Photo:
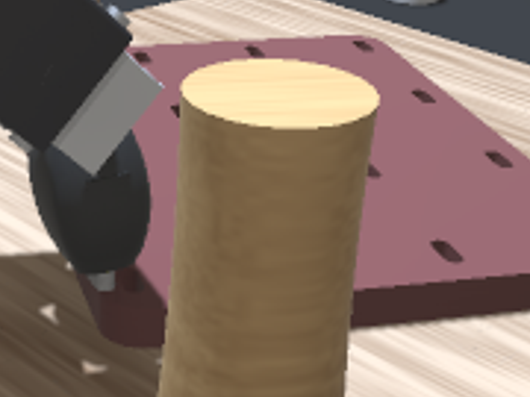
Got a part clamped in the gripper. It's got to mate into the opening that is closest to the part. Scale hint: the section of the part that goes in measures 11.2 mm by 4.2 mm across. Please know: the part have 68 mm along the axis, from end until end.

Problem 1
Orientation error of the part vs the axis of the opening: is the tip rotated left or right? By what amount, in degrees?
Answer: right, 7°
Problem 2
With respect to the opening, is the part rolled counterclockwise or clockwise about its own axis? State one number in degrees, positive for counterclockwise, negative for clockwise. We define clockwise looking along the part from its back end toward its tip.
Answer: 7
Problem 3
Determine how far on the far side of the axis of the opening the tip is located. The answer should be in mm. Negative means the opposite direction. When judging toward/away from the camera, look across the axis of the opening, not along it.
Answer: -2.6
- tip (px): [101, 281]
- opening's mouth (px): [130, 280]
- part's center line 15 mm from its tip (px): [92, 218]
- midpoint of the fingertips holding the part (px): [92, 103]
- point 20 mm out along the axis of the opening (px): [132, 197]
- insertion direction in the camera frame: [-0.02, 0.83, 0.56]
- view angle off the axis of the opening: 62°
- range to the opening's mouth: 27.8 cm
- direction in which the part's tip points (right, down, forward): [0.11, 0.86, 0.50]
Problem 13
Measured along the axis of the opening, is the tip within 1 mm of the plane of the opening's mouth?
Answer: yes
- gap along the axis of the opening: 0.8 mm
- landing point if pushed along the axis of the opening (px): [101, 285]
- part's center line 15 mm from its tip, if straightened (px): [101, 219]
